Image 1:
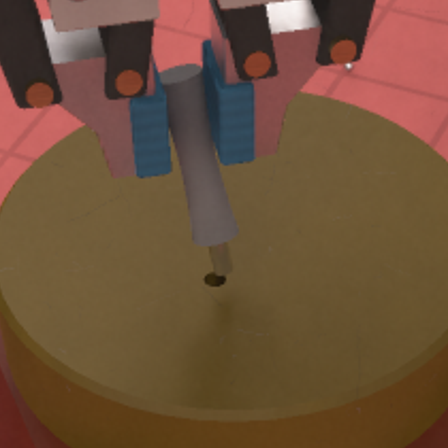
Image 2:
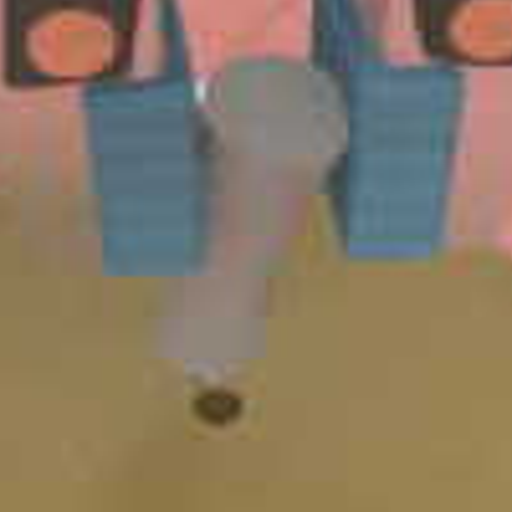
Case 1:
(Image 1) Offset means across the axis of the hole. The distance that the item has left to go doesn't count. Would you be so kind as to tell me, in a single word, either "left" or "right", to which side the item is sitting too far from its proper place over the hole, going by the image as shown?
right
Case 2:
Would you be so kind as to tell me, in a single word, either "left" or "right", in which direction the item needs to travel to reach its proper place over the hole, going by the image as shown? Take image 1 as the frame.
left
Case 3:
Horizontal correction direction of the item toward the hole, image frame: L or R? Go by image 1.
L
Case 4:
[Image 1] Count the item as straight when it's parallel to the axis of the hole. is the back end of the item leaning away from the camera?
yes
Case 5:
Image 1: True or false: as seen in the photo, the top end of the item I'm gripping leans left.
True
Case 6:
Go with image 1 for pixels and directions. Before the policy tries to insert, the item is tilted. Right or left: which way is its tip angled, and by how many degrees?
Right, 10.5 degrees
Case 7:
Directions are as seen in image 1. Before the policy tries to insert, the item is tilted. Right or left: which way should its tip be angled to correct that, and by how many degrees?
Left, 10.5 degrees
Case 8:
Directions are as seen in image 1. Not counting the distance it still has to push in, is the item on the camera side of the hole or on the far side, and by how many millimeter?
On the camera side, 1.7 mm.
